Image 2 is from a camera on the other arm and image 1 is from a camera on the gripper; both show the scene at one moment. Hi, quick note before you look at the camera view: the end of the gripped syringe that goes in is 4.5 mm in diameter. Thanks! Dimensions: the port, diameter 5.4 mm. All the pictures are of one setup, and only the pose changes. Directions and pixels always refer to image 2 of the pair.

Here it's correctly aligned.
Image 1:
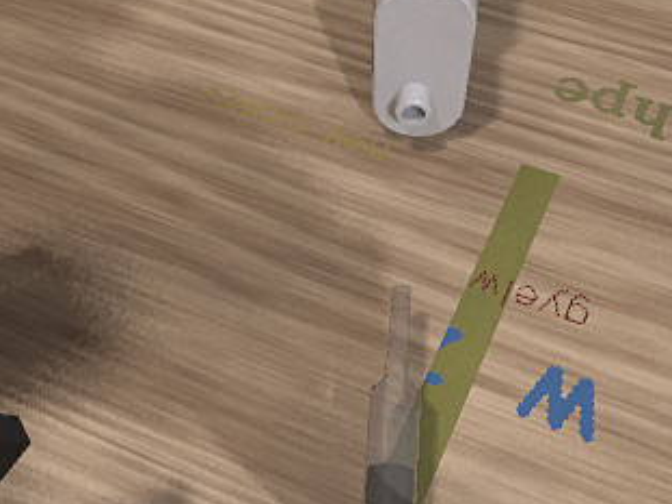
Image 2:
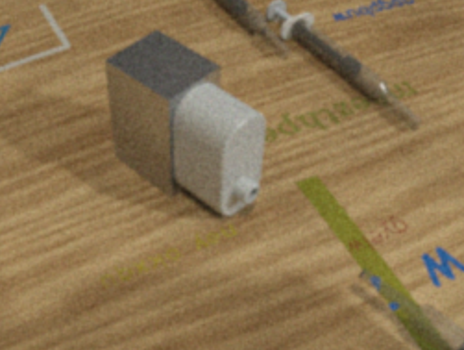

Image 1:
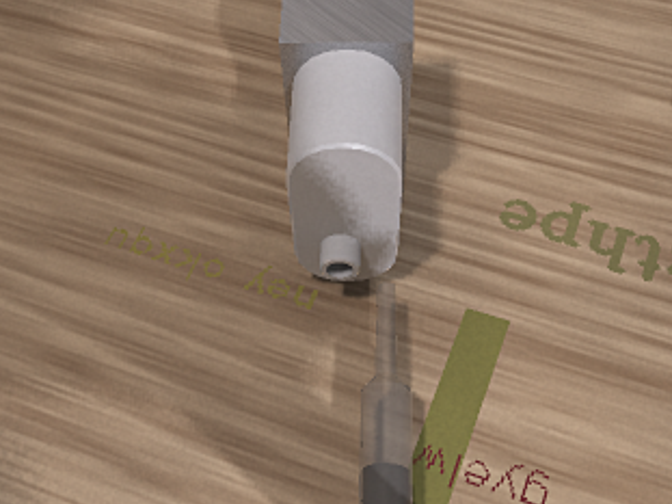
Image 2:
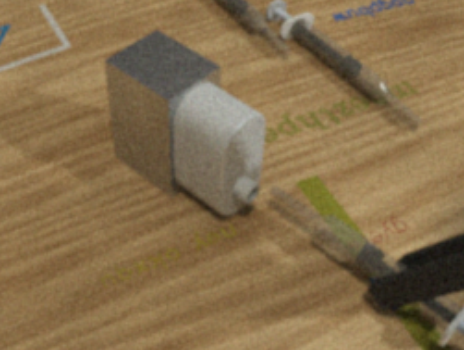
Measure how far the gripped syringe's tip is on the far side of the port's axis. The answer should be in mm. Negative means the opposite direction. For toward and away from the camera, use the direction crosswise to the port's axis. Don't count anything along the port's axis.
8.6
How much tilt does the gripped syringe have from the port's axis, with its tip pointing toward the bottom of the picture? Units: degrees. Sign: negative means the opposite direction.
0
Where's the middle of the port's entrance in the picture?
(252, 194)
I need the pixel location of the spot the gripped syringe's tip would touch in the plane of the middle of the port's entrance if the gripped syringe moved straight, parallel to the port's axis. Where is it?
(269, 187)

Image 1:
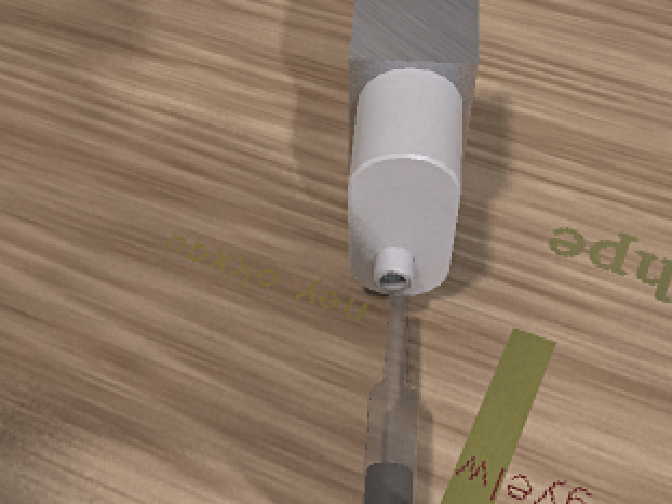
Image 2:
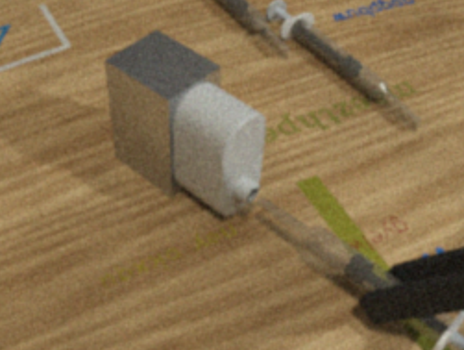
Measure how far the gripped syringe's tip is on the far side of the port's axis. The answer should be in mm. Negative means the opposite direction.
3.0
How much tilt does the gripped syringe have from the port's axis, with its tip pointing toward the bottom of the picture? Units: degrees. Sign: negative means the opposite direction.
1
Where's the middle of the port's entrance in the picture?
(252, 194)
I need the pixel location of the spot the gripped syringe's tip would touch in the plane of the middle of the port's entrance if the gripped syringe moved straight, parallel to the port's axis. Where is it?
(255, 197)
